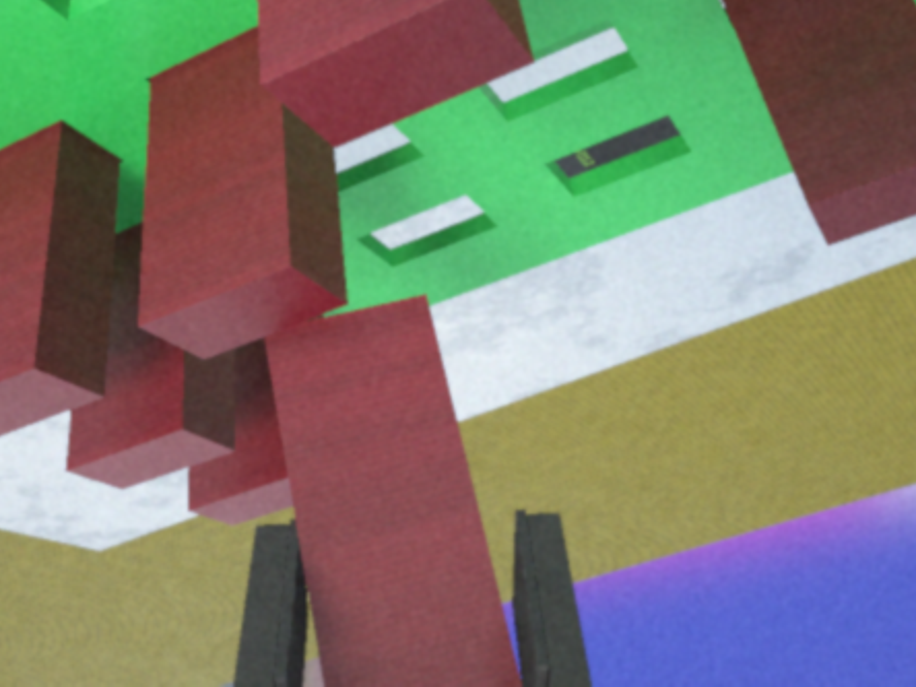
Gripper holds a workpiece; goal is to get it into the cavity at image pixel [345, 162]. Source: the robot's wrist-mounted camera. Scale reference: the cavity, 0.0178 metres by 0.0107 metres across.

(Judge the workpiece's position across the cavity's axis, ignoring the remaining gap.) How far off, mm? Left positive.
1.5 mm
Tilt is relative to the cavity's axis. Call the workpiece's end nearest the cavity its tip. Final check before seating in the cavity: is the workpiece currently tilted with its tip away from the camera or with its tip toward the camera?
It is tilted with its tip 11.8° toward the camera.
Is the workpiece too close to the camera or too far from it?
Too close
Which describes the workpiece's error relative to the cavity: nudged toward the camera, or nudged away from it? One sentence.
It's nudged toward the camera.
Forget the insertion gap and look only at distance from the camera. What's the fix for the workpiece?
Move it away from the camera.
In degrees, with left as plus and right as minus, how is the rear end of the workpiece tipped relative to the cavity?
-6.5°
